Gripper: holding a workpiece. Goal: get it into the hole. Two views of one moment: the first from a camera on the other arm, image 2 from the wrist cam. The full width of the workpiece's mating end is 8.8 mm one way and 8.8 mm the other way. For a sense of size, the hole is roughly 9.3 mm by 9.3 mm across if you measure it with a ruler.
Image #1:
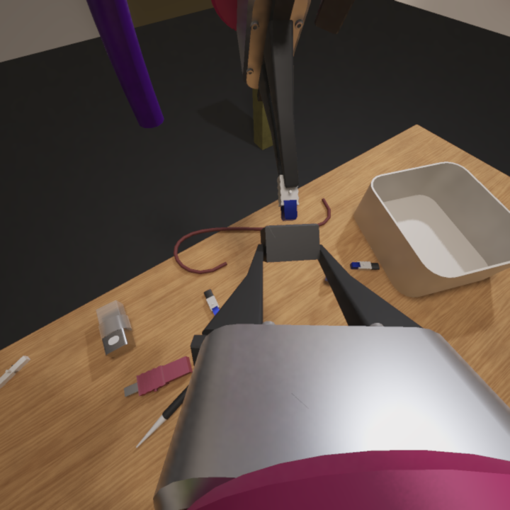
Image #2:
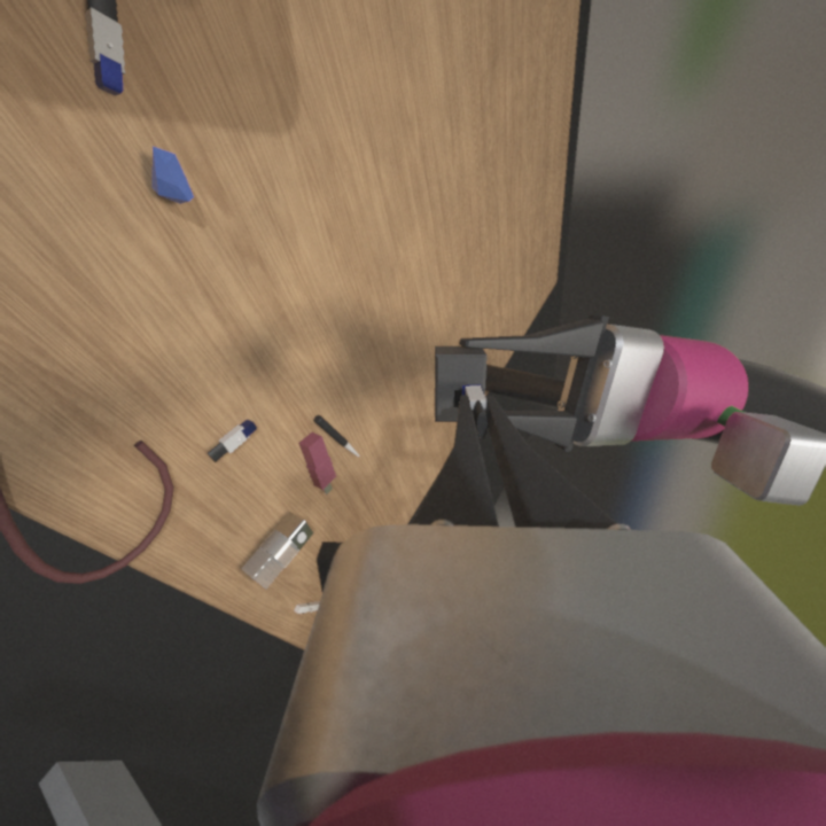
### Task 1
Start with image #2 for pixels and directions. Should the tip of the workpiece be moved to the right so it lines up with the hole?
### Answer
no

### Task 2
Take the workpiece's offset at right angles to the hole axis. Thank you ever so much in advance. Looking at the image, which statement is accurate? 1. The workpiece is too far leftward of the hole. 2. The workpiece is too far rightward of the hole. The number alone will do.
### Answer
2

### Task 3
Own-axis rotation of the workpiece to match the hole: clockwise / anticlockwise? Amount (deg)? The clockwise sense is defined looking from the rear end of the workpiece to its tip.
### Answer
clockwise, 3.4°

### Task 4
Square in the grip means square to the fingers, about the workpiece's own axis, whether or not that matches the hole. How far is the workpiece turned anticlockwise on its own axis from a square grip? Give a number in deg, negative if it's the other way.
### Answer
3.4

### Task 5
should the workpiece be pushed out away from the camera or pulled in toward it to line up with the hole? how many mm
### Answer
pushed out away from the camera, 3.2 mm
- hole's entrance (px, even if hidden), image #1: (281, 226)
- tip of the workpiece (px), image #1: (289, 220)
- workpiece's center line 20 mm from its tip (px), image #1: (287, 190)
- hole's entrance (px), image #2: (463, 398)
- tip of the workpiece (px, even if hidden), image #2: (471, 392)
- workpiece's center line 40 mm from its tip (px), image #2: (481, 423)
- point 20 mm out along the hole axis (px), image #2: (466, 412)
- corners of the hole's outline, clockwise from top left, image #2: (454, 390), (472, 390), (472, 407), (453, 407)
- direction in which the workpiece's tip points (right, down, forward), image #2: [0.05, -0.35, 0.93]
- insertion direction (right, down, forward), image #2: [0.05, -0.35, 0.93]
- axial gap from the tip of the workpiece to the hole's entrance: 3.4 mm
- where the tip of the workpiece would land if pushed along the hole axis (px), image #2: (470, 390)
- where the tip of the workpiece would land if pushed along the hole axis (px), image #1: (289, 225)

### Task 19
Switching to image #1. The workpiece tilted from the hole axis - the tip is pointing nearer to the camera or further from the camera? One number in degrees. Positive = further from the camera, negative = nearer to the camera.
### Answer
0.0
